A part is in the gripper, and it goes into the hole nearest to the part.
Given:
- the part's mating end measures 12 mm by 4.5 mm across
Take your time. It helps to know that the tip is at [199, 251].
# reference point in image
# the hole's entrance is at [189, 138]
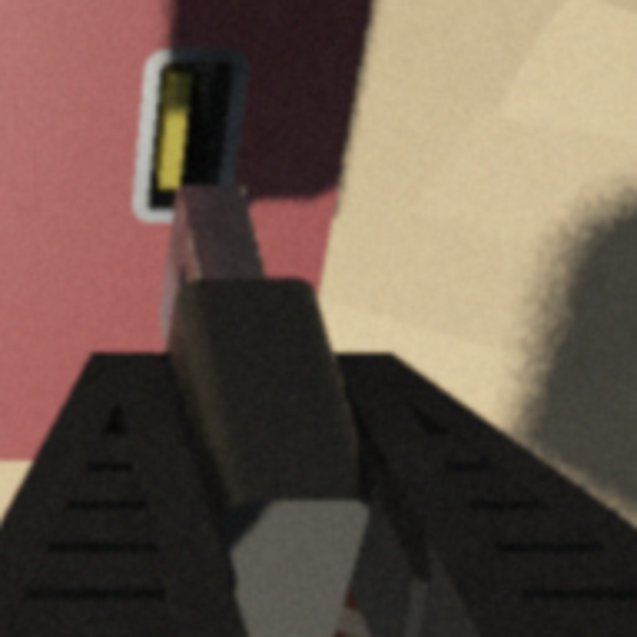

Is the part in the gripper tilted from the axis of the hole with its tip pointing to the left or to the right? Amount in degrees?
0°

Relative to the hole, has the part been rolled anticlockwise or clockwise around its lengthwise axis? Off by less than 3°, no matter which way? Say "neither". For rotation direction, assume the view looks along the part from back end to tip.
neither

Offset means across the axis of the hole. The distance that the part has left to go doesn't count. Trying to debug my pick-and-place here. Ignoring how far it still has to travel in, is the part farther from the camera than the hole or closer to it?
Farther

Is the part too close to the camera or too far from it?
Too far

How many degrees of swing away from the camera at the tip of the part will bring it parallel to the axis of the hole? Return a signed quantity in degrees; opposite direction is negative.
4

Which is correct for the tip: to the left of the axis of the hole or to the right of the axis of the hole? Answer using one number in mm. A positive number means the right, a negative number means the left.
-1.0

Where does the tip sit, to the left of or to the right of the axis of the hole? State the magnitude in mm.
Left, 1.0 mm
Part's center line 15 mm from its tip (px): [234, 409]
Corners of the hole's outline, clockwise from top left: [160, 61], [235, 60], [215, 209], [146, 210]
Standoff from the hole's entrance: 8.4 mm
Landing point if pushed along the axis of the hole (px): [184, 181]
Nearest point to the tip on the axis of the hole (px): [204, 207]
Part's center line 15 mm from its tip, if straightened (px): [231, 398]
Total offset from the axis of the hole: 3.7 mm
